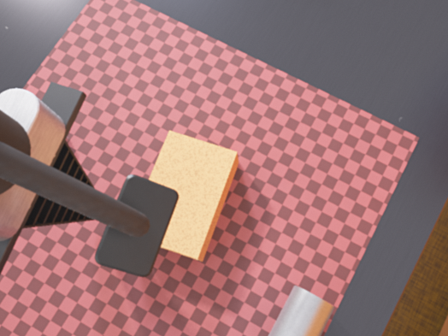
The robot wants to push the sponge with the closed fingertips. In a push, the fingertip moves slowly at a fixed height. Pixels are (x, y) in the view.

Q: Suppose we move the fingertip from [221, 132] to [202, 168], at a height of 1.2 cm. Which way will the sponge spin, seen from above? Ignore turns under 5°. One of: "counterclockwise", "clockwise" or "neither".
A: neither
